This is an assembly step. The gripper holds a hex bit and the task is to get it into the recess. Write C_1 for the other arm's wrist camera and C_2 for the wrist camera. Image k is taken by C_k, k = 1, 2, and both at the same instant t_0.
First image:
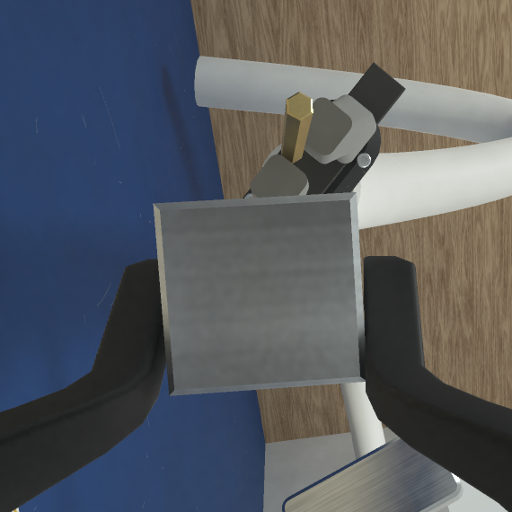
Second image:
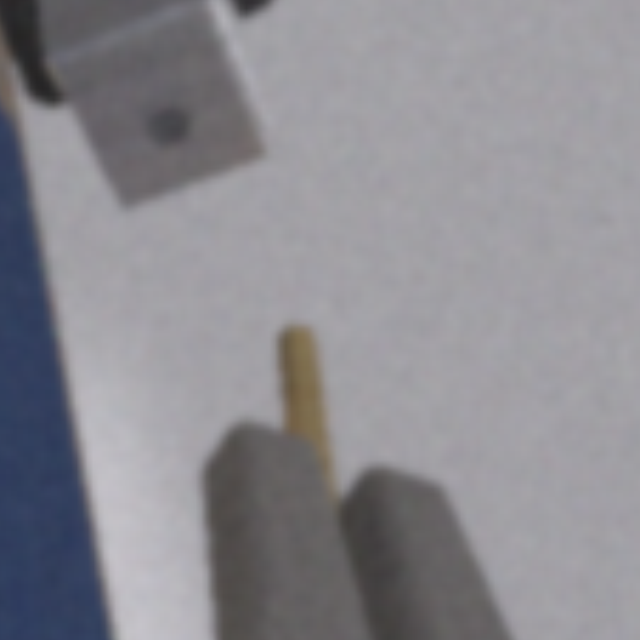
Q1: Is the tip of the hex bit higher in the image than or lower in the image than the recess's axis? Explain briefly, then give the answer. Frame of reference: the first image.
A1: Leading end at (299, 105), recess at (279, 270)
Gap along the axis ≈ 12.0 mm
Pushed straight in, it lands at (297, 93)
Its miss has a component of 176.5 px up in the image
Scale that way ≈ 6.52 px/mm
Offset = 176.5 / 6.52 = 27.1 mm
Final answer: Higher
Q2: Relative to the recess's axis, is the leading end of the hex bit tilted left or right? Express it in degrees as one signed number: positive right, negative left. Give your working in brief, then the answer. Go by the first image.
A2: Leading end at (299, 105)
30 mm back along its center line: (292, 146)
If it were straight, that would be at (303, 126)
The difference has a component of 11.5 px left
At about 4.74 px/mm, that's 11.5 / 4.74 = 2.4 mm
Its back end leans asin(2.4 / 30) = 5° that way, so its leading end points right
Final answer: 5
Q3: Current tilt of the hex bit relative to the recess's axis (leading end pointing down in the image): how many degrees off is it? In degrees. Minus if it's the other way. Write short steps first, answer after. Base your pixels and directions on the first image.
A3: Leading end at (299, 105)
30 mm back along its center line: (292, 146)
If it were straight, that would be at (303, 126)
The difference has a component of 20.3 px down in the image
At about 4.77 px/mm, that's 20.3 / 4.77 = 4.3 mm
Its back end leans asin(4.3 / 30) = 8° that way, so its leading end points up in the image
Final answer: -8
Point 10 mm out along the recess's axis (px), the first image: (282, 265)
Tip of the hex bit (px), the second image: (296, 339)
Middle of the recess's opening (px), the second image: (168, 127)
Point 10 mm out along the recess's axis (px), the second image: (179, 175)
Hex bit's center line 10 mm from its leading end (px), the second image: (302, 391)
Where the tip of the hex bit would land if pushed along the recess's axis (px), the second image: (277, 275)
